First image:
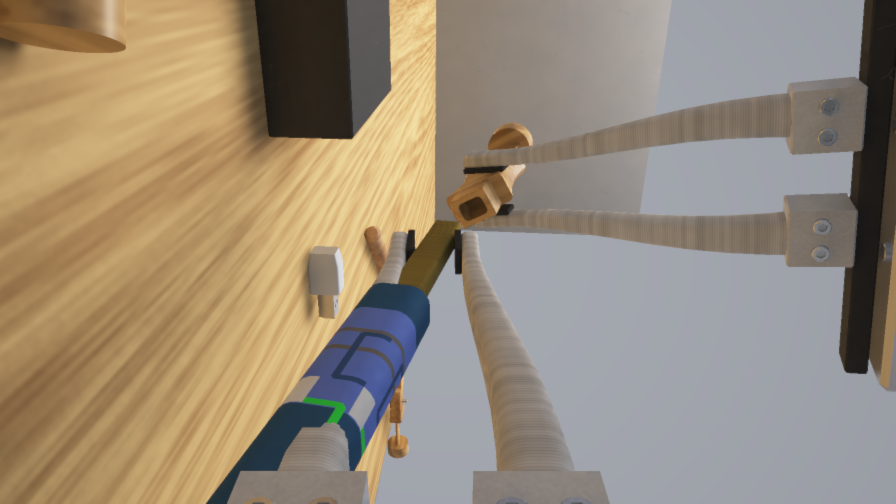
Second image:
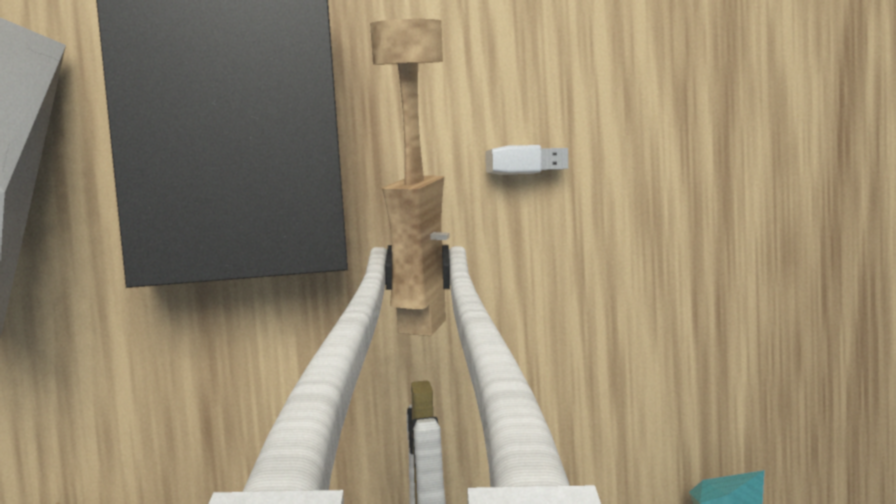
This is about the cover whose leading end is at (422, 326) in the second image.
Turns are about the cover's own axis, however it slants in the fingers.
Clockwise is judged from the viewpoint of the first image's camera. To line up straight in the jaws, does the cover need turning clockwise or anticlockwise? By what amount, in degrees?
clockwise, 21°
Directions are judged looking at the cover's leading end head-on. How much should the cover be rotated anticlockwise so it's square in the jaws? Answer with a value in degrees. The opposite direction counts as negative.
-21
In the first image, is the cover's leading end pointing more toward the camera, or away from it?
toward
